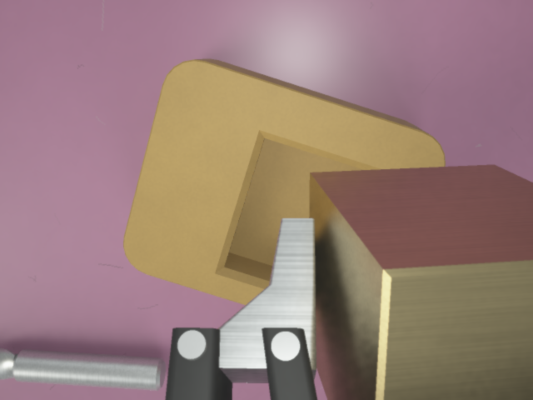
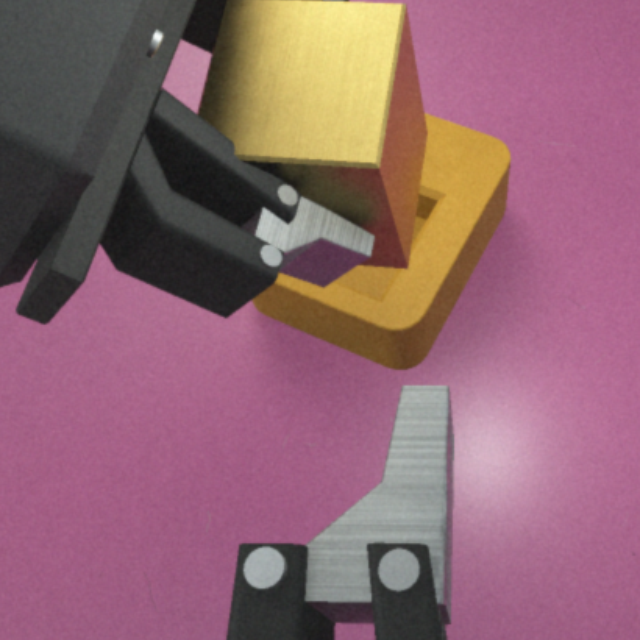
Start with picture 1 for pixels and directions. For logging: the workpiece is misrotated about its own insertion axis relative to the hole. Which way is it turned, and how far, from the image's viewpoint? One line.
counterclockwise 18 degrees
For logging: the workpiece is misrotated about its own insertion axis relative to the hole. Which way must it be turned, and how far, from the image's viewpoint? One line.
clockwise 18 degrees
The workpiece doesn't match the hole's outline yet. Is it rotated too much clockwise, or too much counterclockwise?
It's rotated too much counterclockwise.
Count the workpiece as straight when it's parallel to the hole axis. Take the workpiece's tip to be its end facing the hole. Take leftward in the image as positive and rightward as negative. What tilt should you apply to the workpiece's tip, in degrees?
-9°
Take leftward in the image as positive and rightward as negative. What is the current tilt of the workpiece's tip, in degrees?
9°
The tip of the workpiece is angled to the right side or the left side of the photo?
It is angled to the left side.
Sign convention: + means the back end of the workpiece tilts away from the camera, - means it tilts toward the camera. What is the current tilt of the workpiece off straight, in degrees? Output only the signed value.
+5
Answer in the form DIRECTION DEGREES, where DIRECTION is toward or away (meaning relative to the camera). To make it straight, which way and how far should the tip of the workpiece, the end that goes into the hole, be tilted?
away 5
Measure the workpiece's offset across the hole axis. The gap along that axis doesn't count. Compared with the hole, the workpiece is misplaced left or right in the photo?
Right
